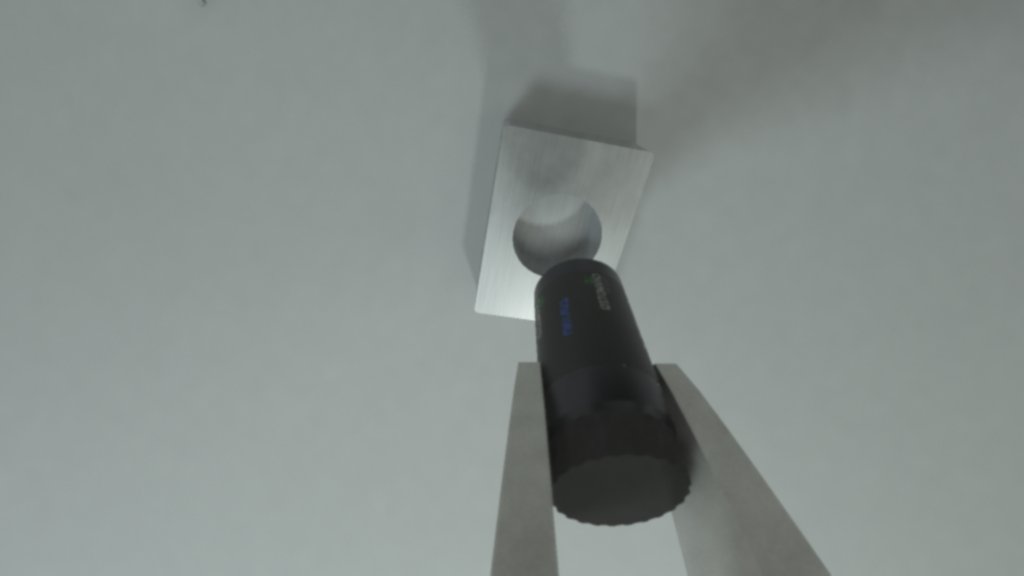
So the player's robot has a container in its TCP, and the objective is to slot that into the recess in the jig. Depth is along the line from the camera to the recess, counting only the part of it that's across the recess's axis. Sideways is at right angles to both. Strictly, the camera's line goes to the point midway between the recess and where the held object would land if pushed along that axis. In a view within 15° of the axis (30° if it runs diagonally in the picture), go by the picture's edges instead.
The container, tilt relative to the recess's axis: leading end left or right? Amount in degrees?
right, 5°

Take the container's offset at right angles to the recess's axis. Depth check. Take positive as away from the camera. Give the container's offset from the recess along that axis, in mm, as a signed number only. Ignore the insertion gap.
+6

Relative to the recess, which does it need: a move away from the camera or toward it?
toward

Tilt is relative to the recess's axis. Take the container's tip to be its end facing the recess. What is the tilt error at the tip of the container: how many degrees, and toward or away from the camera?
5° toward the camera
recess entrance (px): (557, 238)
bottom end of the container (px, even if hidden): (577, 293)
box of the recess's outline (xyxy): [512, 194, 601, 277]
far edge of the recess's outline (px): (570, 275)
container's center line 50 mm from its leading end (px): (597, 388)
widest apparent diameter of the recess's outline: 91 px
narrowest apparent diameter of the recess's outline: 82 px
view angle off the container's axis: 37°
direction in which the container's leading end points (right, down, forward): [0.01, -0.59, 0.81]
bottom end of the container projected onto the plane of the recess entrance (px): (561, 248)
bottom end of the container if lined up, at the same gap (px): (572, 281)
